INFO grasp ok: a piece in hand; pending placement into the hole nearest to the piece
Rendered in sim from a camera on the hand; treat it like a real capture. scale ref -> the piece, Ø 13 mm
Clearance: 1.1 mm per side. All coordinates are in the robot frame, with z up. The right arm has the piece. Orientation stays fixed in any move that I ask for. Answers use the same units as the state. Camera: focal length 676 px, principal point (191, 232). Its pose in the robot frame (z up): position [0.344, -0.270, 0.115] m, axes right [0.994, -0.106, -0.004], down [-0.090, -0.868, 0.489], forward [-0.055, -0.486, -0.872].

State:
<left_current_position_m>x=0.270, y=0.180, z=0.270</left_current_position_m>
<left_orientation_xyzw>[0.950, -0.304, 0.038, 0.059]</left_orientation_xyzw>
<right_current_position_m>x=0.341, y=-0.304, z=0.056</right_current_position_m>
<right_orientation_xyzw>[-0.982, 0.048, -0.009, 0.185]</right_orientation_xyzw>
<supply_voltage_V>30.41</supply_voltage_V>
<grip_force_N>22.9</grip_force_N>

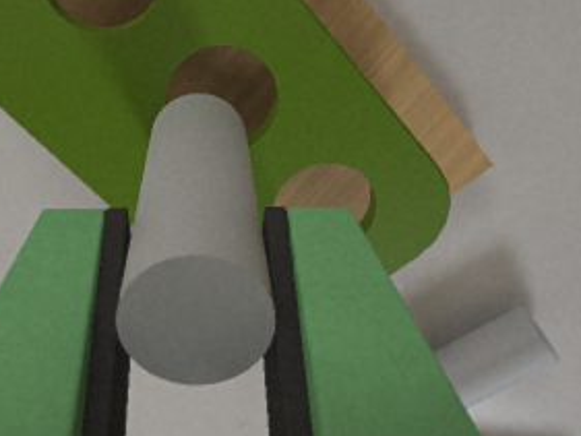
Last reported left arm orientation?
[0.950, -0.304, 0.038, 0.059]
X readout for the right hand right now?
0.341
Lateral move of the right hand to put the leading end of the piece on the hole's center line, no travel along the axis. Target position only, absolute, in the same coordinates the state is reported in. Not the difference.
x=0.345, y=-0.299, z=0.056
